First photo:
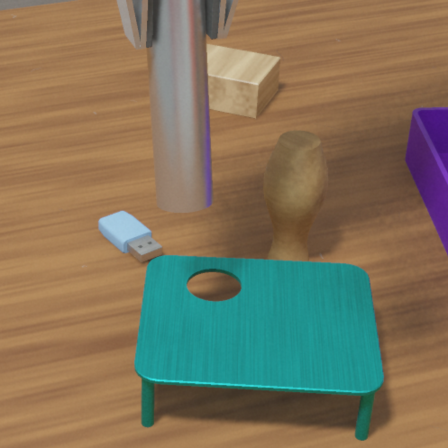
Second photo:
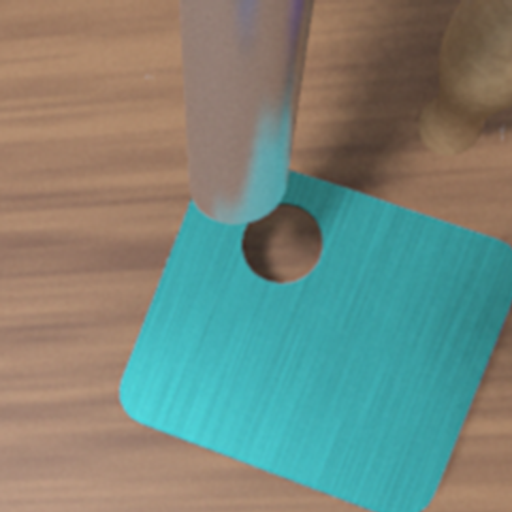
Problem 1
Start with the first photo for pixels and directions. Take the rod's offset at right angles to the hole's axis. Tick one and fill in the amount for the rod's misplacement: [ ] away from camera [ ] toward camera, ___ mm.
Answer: Toward camera, 5.9 mm
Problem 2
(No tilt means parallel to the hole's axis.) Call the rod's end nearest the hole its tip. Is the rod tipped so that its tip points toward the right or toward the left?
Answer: Its tip points toward the right.
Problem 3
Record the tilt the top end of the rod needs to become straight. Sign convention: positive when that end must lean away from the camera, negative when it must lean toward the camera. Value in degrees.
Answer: -10.0°
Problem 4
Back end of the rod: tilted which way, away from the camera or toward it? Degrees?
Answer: Away from the camera, 10.0°
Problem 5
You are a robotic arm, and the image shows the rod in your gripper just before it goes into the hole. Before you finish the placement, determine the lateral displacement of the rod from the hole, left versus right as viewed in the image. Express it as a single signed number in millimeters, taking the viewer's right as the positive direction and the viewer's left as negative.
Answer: -12.8 mm
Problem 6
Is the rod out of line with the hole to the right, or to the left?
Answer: left
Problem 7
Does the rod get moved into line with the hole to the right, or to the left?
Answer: right
